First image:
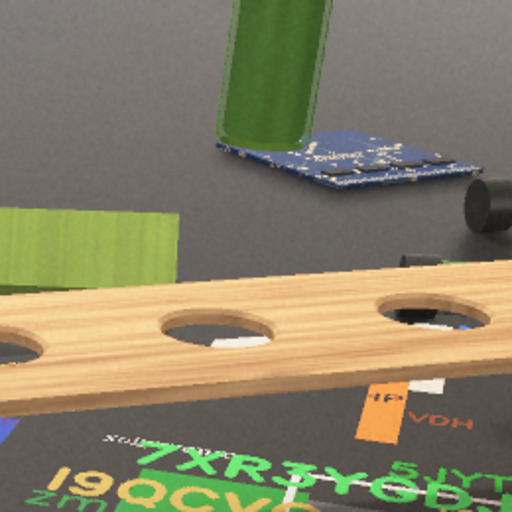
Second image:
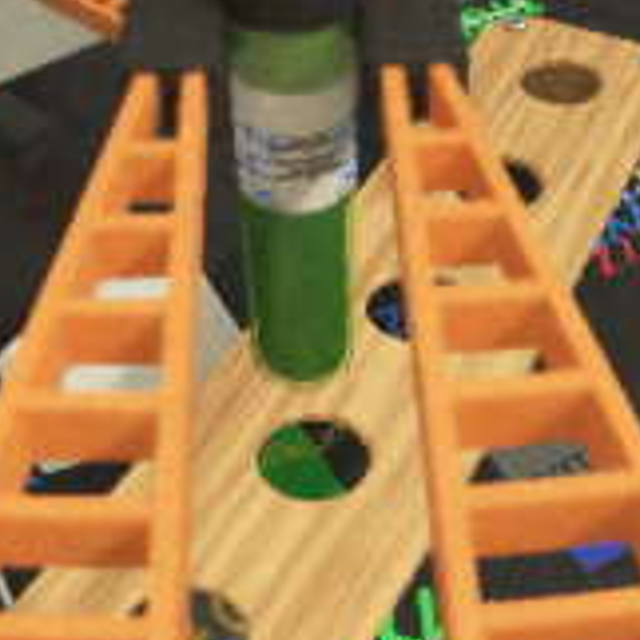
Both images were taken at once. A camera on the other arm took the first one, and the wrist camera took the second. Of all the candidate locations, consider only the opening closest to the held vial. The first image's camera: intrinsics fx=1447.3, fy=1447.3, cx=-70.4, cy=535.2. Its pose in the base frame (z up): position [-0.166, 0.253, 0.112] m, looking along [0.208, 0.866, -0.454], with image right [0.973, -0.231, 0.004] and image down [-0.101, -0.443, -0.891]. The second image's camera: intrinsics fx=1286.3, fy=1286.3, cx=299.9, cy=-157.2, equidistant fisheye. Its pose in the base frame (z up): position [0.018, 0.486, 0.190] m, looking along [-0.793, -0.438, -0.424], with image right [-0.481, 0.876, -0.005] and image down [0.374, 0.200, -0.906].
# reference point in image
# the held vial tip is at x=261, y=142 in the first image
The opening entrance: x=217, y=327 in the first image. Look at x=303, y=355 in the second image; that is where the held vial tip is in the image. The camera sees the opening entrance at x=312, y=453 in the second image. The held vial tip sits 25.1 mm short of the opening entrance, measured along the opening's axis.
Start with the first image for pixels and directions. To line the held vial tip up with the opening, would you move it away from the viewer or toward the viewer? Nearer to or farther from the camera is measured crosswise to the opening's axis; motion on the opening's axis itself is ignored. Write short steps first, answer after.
The first image: lower end at x=261, y=142, opening at x=217, y=327
The second image: lower end at x=303, y=355, opening at x=312, y=453
Let g be the gap along the axis, d the offset away from the first image's camera, and s the offset to the right in the first image
s ≈ 3.3 mm
In the first image it looks 24.6 mm out along the axis: 0.95 g + 0.32 d = 24.6
In the second image it looks 12.3 mm out along the axis: 0.61 g - 0.64 d - 0.47 s = 12.3
Solving: g = 25.1 mm, d = 2.3 mm
Final answer: Toward
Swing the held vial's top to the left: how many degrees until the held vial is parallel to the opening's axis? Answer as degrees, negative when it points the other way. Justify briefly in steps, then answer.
Lower end at x=261, y=142
10 mm back along its center line: x=273, y=65
If it were straight, that would be at x=269, y=65
The difference has a component of 3.6 px to the right
At about 7.83 px/mm, that's 3.6 / 7.83 = 0.5 mm
Its top leans asin(0.5 / 10) = 3° that way, so its lower end points to the left
Final answer: +3
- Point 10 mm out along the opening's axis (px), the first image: x=224, y=257
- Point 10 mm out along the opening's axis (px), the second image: x=312, y=408
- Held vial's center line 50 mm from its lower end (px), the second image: x=291, y=31
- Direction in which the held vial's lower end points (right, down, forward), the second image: [0.03, 0.88, 0.47]
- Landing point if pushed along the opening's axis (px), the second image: x=304, y=475
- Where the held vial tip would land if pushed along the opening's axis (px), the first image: x=241, y=323
